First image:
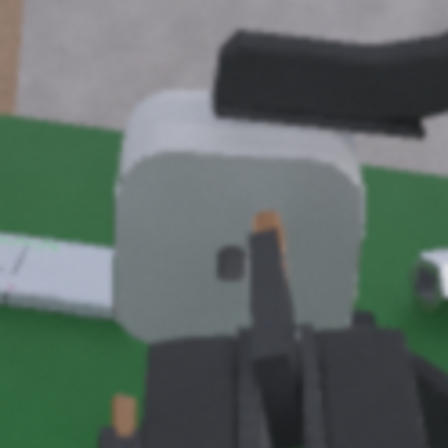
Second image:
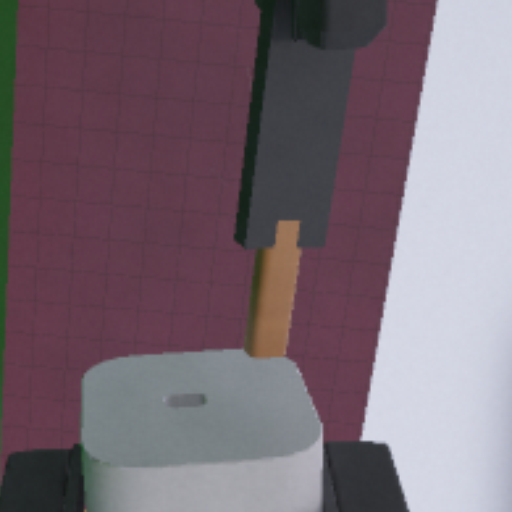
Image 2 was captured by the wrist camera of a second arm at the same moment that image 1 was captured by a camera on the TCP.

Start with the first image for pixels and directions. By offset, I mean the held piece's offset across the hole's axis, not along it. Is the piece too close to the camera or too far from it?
Too close
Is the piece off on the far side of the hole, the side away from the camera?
No
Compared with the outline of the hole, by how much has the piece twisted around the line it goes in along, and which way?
Anticlockwise, 15.4°.
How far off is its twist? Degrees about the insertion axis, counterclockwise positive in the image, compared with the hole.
+15.4
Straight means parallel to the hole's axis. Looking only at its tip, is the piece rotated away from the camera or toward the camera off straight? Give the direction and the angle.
Away from the camera, 7.5°
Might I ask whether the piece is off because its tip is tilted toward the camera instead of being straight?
No
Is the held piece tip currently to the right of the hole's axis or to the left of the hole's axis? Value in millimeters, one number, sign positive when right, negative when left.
4.3
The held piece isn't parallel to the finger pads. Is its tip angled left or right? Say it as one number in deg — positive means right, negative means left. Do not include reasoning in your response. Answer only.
-0.2
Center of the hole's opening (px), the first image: (231, 264)
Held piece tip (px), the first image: (268, 229)
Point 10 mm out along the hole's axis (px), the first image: (231, 308)
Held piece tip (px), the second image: (264, 352)
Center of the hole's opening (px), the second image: (185, 400)
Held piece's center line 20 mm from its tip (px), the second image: (289, 171)
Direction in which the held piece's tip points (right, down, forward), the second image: [-0.09, 0.90, 0.43]
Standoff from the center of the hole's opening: 6.9 mm
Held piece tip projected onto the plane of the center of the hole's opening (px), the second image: (264, 409)
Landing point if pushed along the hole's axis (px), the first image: (267, 200)
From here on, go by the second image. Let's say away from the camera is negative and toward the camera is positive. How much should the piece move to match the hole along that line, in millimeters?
-2.6 mm
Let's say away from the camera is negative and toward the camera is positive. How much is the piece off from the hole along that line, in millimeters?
+2.6 mm
